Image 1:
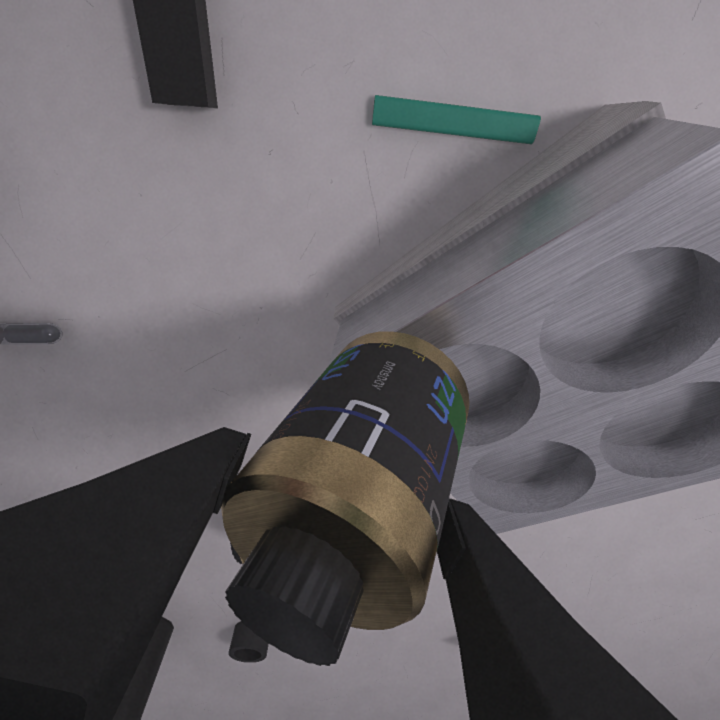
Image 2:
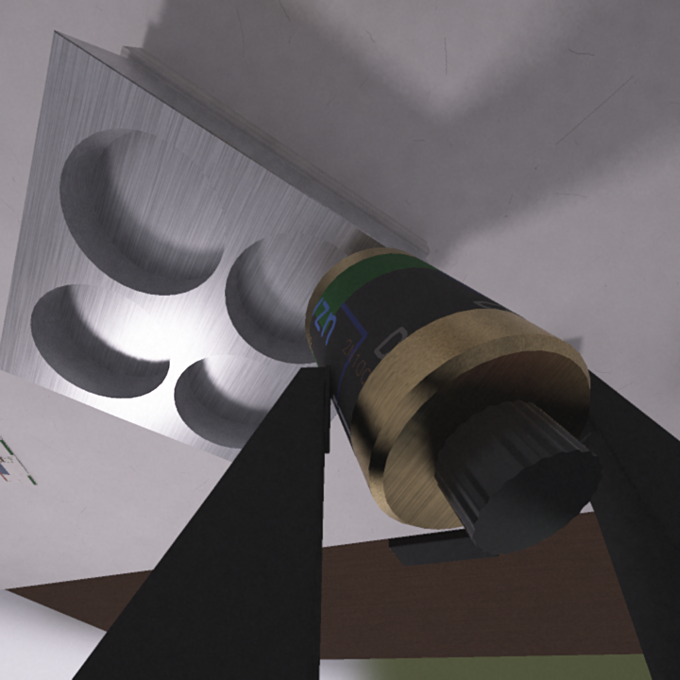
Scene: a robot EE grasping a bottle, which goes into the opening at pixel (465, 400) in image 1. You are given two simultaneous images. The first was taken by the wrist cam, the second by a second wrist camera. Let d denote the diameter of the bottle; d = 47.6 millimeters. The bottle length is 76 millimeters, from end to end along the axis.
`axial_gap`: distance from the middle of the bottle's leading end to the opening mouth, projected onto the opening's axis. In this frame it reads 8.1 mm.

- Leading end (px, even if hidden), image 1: [398, 391]
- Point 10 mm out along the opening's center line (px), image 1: [468, 420]
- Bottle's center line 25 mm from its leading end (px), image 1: [373, 440]
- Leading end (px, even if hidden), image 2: [372, 315]
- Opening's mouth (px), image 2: [296, 304]
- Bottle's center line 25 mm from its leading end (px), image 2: [403, 351]
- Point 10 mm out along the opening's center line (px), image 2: [293, 316]
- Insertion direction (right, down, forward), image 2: [0.00, -0.49, 0.87]
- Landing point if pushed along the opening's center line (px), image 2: [370, 306]
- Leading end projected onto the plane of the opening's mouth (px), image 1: [399, 376]
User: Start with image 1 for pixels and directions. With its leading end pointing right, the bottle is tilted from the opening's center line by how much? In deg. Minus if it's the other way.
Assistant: +14
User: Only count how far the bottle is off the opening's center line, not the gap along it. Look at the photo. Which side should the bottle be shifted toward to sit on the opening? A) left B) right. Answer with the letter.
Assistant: B
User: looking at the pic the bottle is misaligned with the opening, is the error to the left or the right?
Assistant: to the left
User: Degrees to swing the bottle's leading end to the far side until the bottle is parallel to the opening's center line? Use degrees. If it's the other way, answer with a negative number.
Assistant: -7
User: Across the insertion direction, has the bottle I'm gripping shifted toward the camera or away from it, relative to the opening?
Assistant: It has shifted toward the camera.
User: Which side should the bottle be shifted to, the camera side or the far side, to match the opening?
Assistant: The far side, 13.5 mm.
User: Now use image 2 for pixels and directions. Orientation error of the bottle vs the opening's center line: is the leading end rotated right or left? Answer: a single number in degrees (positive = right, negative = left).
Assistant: -16
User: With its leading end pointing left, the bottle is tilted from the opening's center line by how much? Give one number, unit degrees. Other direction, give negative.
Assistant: +16
